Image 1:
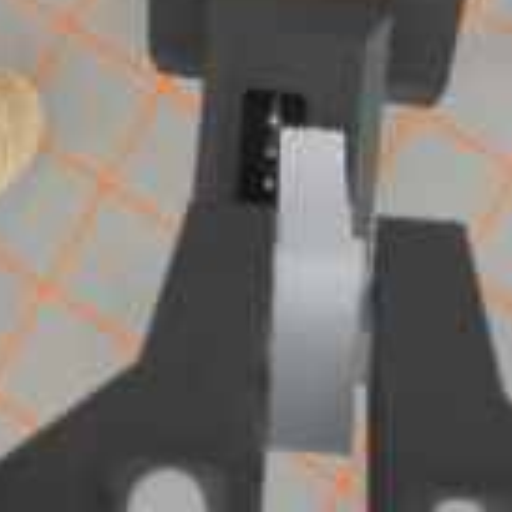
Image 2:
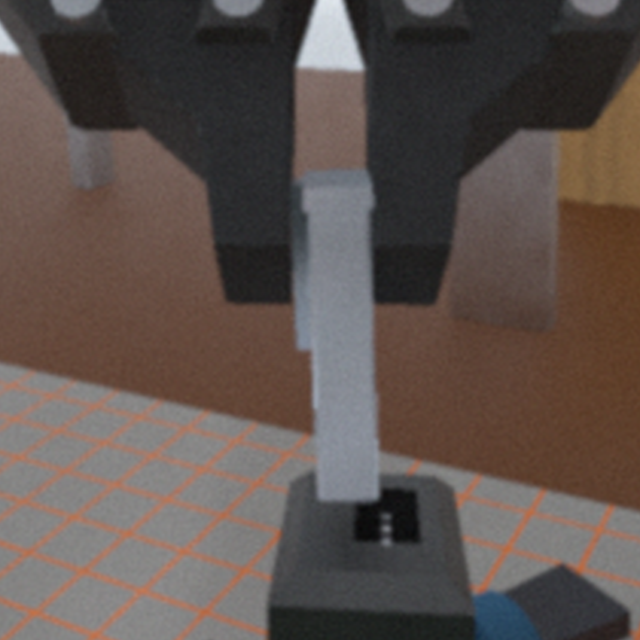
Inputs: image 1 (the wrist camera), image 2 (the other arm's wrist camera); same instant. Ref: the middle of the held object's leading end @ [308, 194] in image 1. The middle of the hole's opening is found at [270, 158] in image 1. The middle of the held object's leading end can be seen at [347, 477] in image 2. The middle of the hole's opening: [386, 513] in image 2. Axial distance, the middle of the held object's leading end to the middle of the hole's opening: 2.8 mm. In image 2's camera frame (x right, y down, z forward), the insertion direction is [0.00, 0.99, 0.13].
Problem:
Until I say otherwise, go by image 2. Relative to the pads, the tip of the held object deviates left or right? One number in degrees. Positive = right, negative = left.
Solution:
+2

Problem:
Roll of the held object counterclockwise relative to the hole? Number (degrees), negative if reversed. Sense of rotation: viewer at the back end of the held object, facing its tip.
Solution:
+3

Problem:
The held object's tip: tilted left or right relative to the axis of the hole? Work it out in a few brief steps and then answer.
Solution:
Tip at [347, 477]
20 mm back along its center line: [339, 271]
If it were straight, that would be at [348, 271]
The difference has a component of 9.2 px left
At about 10.77 px/mm, that's 9.2 / 10.77 = 0.9 mm
Its back end leans asin(0.9 / 20) = 3° that way, so its tip points right
Answer: right

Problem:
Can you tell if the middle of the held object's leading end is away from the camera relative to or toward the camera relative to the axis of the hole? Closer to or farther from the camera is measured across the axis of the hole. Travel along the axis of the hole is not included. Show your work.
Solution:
Image 2: tip at [347, 477], hole at [386, 513]
Image 1: tip at [308, 194], hole at [270, 158]
Let g be the gap along the axis, d the offset away from image 2's camera, and s the offset to the right in image 2
s ≈ -3.8 mm
In image 2 it looks 3.2 mm out along the axis: 0.92 g + 0.4 d + 0.01 s = 3.2
In image 1 it looks 2.4 mm out along the axis: 0.35 g + 0.94 d + 0.06 s = 2.4
Solving: g = 2.7 mm, d = 1.8 mm
Answer: away

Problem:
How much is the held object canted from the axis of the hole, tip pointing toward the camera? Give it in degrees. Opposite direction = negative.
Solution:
0

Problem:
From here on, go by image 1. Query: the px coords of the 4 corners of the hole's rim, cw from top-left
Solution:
[244, 86], [308, 95], [296, 230], [232, 221]

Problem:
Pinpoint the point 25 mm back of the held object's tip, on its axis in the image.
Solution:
[313, 329]

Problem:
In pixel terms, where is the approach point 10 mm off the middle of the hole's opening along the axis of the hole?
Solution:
[263, 200]

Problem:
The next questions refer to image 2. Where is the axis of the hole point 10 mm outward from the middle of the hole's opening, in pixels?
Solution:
[388, 411]

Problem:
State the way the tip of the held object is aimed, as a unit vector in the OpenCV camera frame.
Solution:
[0.04, 0.99, 0.13]

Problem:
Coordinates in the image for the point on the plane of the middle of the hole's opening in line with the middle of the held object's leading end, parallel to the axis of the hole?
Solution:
[346, 504]

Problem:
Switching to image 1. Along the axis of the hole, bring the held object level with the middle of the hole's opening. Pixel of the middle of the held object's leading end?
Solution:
[309, 182]
